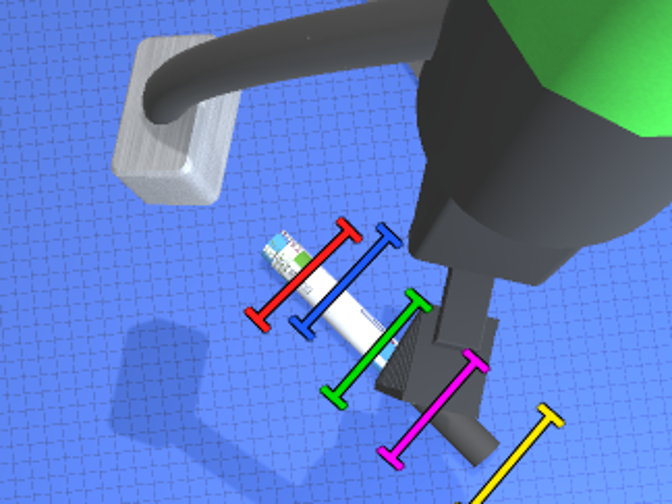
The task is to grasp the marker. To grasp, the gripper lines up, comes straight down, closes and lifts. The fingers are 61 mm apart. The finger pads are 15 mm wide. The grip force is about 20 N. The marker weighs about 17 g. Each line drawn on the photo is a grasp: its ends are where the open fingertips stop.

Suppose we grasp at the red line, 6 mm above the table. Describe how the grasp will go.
It's held firmly, and lifts cleanly.
